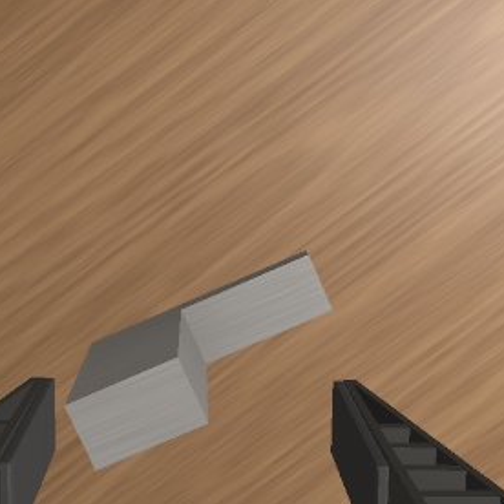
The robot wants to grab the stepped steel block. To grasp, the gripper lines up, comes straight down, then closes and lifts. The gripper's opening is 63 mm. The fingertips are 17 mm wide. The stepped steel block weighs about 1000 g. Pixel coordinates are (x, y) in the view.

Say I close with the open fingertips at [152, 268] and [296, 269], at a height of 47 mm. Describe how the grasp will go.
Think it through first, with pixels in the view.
Way in: clear.
Between the pads: nothing. They close 22 mm to the side of it.
Answer: The fingers miss it, and close on air.
